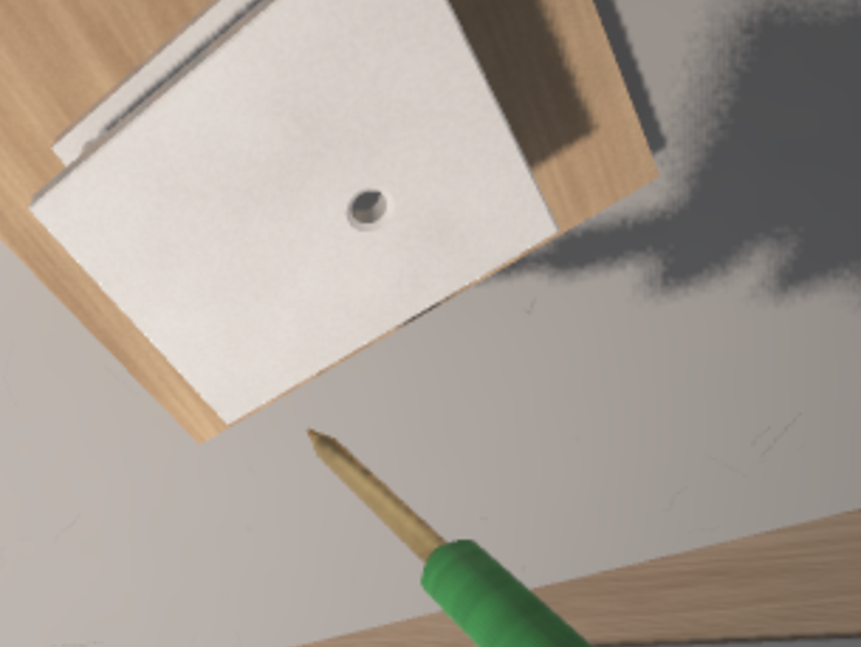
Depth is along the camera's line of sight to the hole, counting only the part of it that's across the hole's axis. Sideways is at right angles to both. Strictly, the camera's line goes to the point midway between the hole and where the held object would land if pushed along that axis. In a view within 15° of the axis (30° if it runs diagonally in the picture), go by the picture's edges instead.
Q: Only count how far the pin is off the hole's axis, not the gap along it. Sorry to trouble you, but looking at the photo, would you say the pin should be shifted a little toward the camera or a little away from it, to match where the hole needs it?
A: toward

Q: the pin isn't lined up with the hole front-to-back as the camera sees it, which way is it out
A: back, away from the camera

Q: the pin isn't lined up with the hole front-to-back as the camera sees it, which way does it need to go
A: forward, toward the camera

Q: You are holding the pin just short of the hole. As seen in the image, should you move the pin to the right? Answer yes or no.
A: Yes

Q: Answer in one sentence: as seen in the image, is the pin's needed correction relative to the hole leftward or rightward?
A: Its needed correction is rightward.

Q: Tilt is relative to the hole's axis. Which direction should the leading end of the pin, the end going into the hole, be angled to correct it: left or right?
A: right
